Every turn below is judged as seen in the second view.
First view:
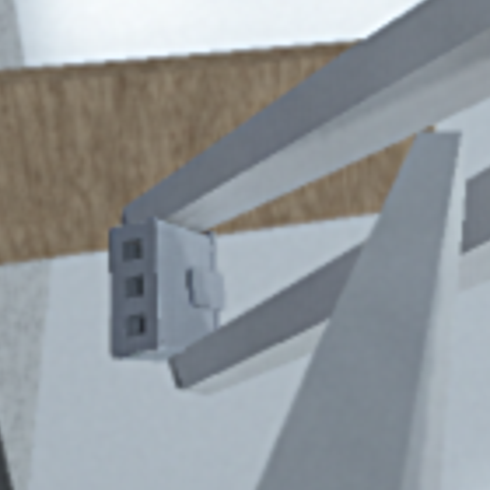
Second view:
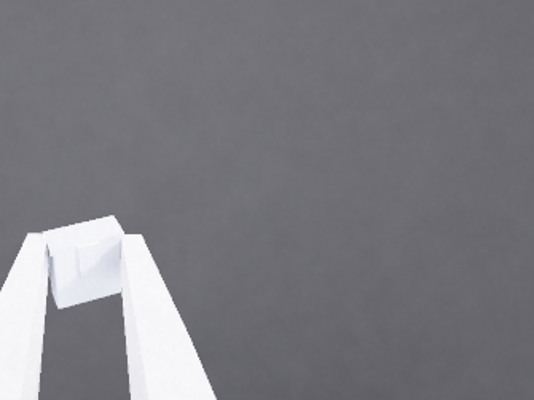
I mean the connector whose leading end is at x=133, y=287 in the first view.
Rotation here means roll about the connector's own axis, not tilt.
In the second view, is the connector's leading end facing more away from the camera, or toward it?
away
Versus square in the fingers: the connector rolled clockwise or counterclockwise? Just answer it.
counterclockwise
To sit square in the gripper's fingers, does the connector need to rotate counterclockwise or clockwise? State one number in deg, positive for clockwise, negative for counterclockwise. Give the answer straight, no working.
18
